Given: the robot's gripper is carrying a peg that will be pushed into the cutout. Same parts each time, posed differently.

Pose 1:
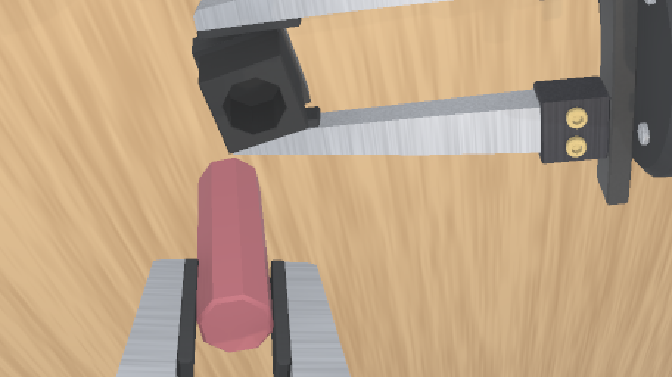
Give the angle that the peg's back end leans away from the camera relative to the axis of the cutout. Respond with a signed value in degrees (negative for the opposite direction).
-1
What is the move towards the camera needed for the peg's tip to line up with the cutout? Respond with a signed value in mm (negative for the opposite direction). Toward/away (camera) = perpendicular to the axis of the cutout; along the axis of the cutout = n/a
4.3
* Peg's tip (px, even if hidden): x=229, y=182
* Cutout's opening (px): x=254, y=107
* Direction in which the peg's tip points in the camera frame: [-0.02, -0.52, 0.86]

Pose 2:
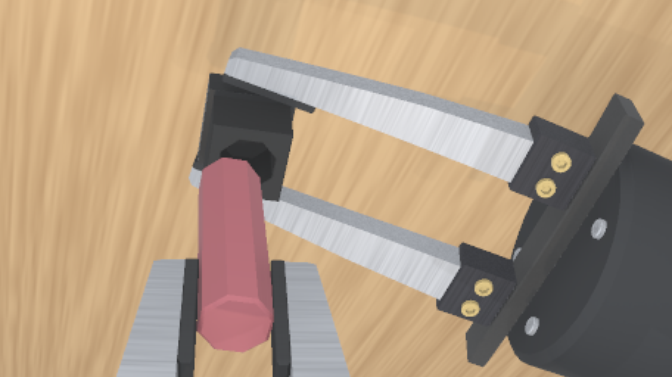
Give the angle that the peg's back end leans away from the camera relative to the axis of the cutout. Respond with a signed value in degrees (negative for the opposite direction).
-2
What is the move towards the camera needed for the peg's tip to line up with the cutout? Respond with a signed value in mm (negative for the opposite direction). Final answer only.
-14.4
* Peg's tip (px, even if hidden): x=229, y=182
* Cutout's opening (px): x=246, y=165
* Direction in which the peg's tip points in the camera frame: [-0.02, -0.52, 0.86]

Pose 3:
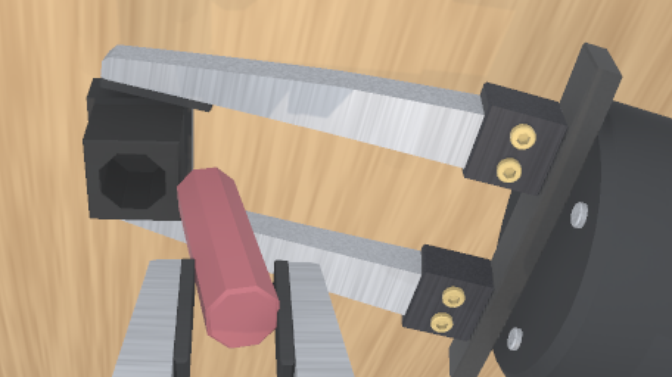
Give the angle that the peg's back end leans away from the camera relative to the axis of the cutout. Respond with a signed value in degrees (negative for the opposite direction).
-8
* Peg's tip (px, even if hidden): x=205, y=192
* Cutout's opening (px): x=132, y=182
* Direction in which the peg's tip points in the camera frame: [-0.15, -0.44, 0.88]

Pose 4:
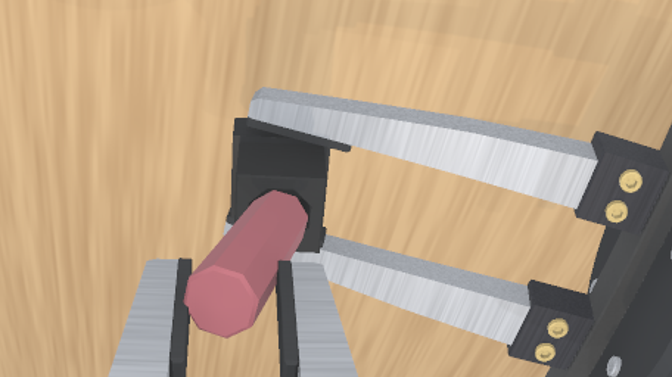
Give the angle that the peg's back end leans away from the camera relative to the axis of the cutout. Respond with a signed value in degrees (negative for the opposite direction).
-15
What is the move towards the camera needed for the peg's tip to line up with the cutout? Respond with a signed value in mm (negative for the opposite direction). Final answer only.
-5.6
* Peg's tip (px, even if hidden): x=279, y=218
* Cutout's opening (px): x=279, y=215
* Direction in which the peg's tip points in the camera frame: [0.28, -0.26, 0.93]

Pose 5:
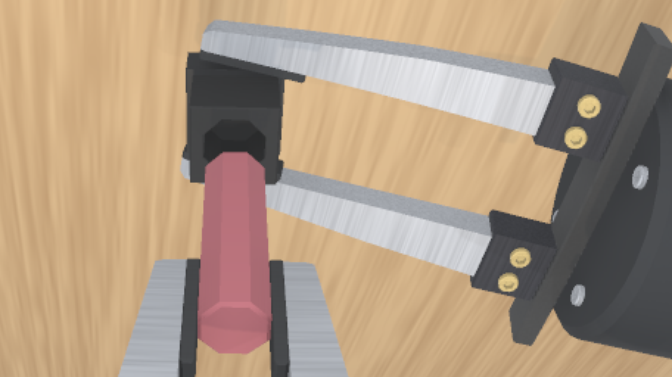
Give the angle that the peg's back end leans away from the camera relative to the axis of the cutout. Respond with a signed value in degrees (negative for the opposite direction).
1
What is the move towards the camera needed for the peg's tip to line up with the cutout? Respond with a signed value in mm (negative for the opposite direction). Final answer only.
-2.4
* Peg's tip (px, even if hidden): x=234, y=175
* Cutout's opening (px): x=234, y=147
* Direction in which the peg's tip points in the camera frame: [0.01, -0.57, 0.82]

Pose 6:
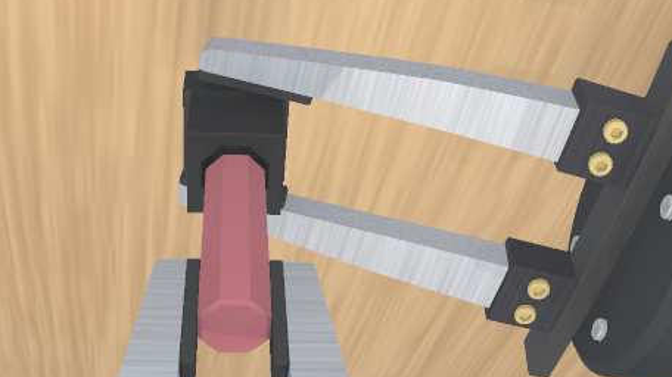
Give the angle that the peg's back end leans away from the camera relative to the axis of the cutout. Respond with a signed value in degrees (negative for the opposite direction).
0
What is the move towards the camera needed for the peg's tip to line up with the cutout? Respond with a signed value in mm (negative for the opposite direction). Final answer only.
0.0
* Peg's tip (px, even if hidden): x=235, y=177
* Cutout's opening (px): x=235, y=175
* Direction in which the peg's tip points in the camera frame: [0.02, -0.55, 0.84]

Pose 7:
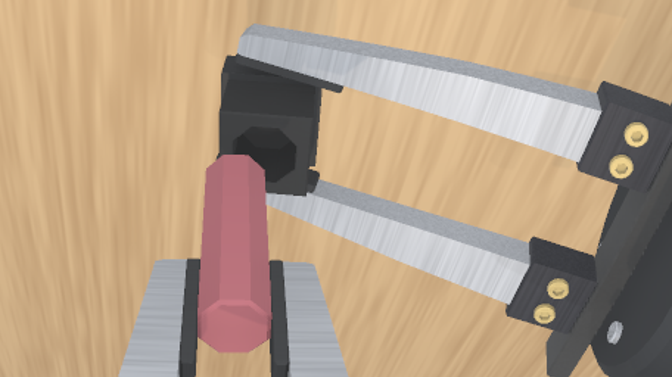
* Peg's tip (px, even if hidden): x=235, y=177
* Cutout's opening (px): x=263, y=155
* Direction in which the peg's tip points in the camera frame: [0.02, -0.55, 0.84]

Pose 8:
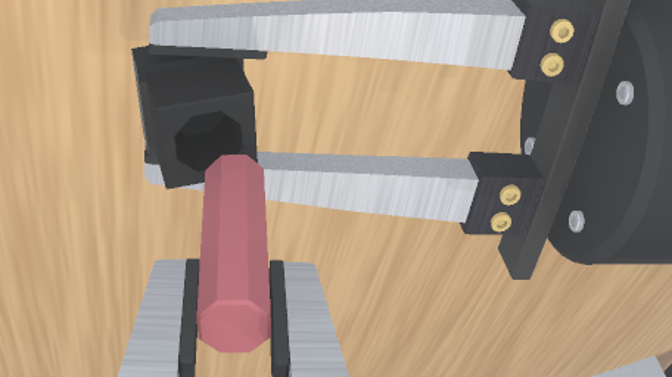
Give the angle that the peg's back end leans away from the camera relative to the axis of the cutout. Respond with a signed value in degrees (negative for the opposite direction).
-6
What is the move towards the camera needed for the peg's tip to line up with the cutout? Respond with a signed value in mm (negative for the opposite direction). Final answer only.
7.3
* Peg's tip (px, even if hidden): x=235, y=177
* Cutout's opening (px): x=209, y=142
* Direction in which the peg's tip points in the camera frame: [0.02, -0.55, 0.84]
